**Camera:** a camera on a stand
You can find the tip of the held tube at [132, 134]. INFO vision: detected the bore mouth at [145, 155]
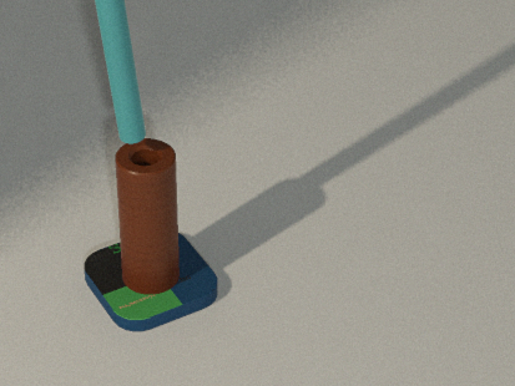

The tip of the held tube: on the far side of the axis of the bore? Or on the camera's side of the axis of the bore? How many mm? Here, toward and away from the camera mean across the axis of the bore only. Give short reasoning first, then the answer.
Tip at [132, 134], bore at [145, 155]
Gap along the axis ≈ 6.6 mm
Pushed straight in, it lands at [133, 156]
Its miss has a component of 0.0 px towards the camera
Scale that way ≈ 2.44 px/mm
Offset = 0.0 / 2.44 = 0.0 mm
=> 0.0 mm
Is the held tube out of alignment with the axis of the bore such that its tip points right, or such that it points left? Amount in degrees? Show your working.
Tip at [132, 134]
30 mm back along its center line: [116, 37]
If it were straight, that would be at [127, 30]
The difference has a component of 11.4 px left
At about 4.34 px/mm, that's 11.4 / 4.34 = 2.6 mm
Its top leans asin(2.6 / 30) = 5° that way, so its tip points right
=> right, 5°
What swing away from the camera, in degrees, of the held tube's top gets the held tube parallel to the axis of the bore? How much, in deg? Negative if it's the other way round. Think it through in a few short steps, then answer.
If it were straight, the held tube would be seen about 54° from end-on
It's seen about 49° from end-on
Its top leans 54 - 49 = 5° towards the camera, so its tip points away from the camera
=> 5
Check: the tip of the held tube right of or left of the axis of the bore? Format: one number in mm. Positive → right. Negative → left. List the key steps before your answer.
Tip at [132, 134], bore at [145, 155]
Gap along the axis ≈ 6.6 mm
Pushed straight in, it lands at [133, 156]
Its miss has a component of 11.7 px left
Scale that way ≈ 4.06 px/mm
Offset = 11.7 / 4.06 = 2.9 mm
=> -2.9
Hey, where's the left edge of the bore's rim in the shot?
[131, 156]
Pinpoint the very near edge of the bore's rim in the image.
[145, 164]
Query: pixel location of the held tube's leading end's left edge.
[119, 136]
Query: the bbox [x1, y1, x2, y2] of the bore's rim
[131, 147, 159, 163]
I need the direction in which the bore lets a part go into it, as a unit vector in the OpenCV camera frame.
[0.03, 0.81, 0.59]
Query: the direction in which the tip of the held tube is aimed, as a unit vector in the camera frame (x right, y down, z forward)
[0.12, 0.75, 0.65]
